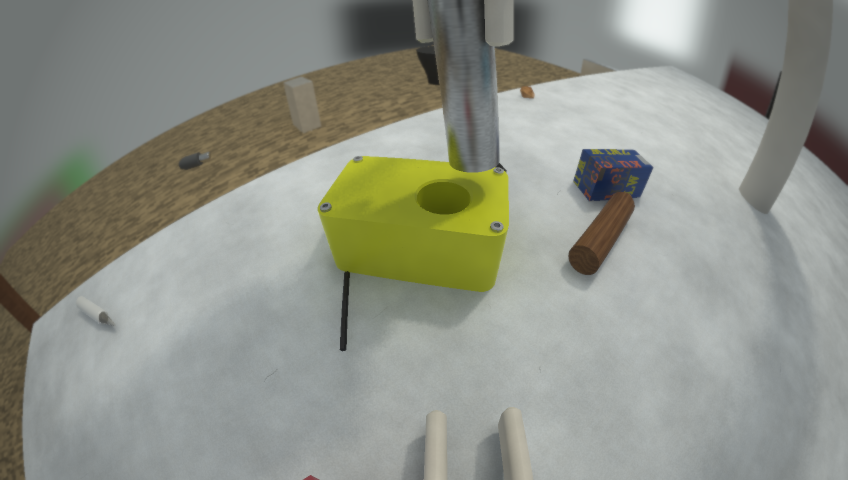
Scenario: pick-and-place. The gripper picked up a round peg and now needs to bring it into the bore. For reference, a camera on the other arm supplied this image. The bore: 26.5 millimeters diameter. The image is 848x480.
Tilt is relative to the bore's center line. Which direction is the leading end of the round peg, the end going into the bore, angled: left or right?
right
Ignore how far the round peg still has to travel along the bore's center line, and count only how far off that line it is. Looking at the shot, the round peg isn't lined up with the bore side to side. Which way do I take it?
Left
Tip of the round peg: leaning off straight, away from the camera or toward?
Toward
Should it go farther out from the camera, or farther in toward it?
Farther in toward the camera, 10.7 mm.
